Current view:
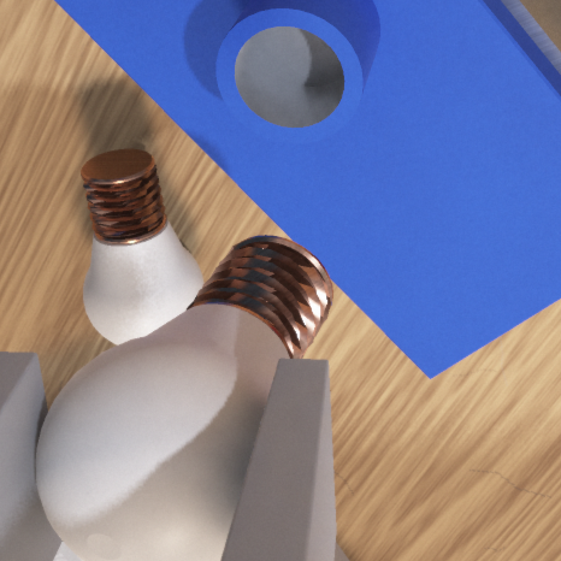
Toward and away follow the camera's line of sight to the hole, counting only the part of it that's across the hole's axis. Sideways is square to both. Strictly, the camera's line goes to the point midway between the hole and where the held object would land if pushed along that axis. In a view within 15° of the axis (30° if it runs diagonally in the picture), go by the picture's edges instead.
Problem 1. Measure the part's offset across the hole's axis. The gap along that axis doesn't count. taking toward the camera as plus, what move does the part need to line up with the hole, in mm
+12 mm

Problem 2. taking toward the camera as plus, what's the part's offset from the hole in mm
-12 mm

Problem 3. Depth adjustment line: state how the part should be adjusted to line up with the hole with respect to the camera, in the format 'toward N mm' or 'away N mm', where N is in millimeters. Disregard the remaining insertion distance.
toward 12 mm

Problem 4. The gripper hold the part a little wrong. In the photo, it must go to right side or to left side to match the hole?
Left side

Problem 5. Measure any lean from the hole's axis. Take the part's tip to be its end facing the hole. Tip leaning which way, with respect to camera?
Toward the camera.

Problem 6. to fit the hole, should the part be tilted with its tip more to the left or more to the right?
left

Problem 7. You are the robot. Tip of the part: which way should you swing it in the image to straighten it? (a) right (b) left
b
